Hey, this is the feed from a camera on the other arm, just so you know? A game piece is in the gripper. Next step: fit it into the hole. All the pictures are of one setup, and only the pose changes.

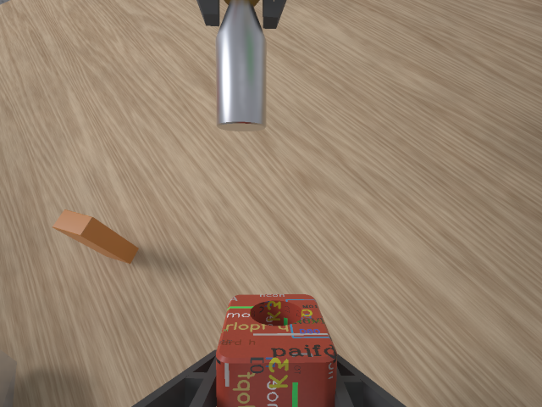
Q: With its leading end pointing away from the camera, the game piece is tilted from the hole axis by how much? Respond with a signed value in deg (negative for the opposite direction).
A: -2
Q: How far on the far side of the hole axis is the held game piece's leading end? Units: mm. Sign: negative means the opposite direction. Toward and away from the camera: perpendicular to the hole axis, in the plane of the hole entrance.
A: 10.3
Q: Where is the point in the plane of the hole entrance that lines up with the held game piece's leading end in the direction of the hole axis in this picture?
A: (242, 300)

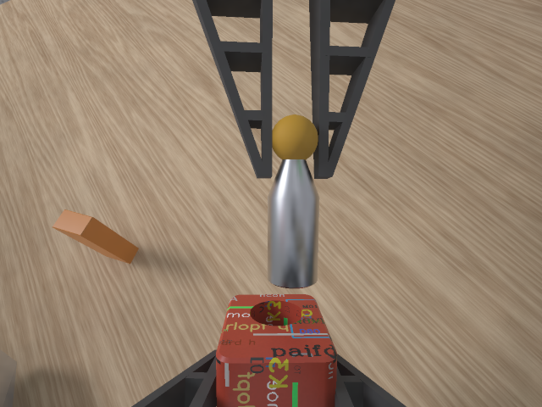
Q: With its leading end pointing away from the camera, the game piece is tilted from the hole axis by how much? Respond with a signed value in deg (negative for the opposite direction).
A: 0
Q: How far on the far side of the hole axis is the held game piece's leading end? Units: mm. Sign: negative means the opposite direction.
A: 2.7
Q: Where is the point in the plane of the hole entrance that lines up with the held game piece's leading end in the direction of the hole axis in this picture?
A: (291, 309)

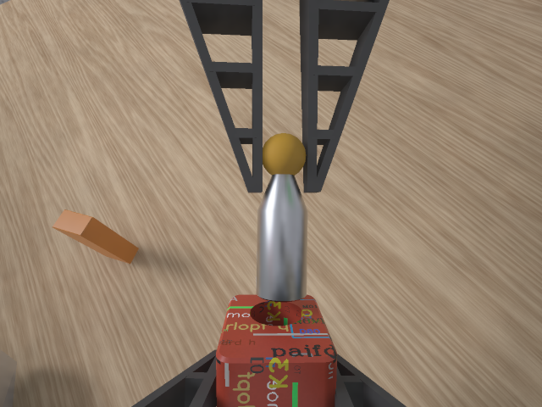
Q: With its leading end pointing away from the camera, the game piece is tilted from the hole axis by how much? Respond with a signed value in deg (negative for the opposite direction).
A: -7
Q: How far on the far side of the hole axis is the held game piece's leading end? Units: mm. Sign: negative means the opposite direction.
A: 1.0
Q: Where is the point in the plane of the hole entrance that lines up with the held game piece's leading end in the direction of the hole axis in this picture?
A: (281, 311)

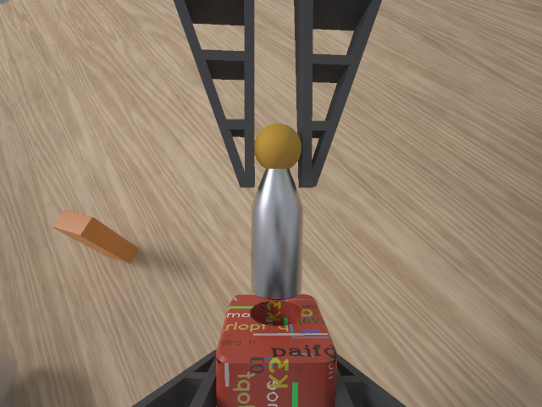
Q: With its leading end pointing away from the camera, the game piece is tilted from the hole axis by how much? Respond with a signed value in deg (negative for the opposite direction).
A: 0
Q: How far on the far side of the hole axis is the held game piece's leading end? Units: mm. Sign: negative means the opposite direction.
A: 0.4
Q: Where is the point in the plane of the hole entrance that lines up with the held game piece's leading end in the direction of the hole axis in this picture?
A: (276, 311)

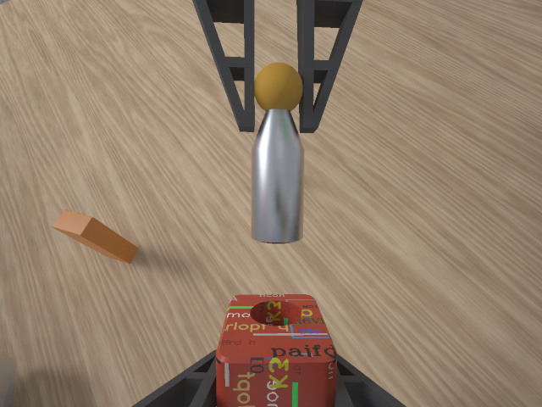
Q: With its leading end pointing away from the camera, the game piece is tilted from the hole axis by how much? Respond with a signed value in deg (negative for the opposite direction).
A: 0
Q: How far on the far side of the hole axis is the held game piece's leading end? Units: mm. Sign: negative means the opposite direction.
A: 0.0
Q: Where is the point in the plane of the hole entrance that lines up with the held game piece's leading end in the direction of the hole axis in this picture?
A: (276, 312)

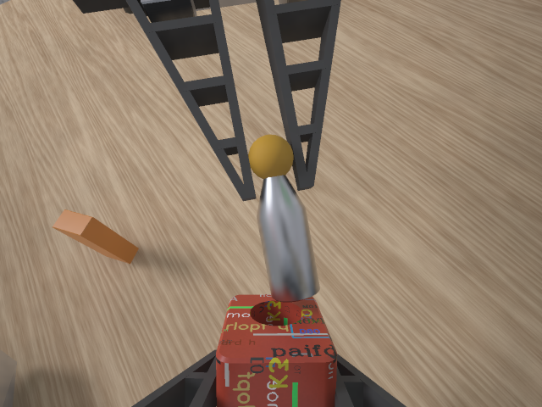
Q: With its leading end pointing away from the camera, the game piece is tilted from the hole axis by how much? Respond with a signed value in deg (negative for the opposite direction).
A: -3
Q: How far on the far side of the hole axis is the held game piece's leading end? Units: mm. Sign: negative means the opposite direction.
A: 3.6
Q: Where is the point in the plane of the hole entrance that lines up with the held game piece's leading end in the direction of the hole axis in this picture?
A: (295, 308)

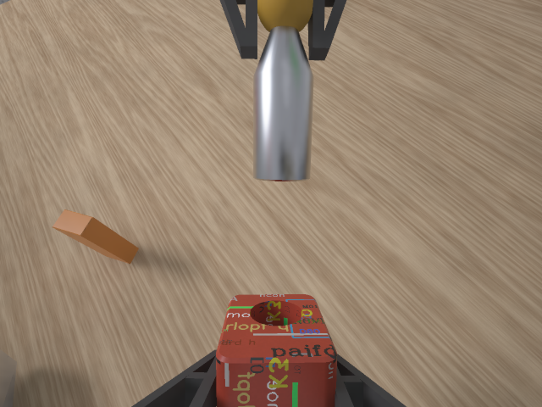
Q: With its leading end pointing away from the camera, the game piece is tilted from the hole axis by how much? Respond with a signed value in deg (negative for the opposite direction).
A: 4
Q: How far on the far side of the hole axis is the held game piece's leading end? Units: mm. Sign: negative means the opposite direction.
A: -7.5
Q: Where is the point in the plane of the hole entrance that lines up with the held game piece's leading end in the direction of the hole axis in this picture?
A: (280, 322)
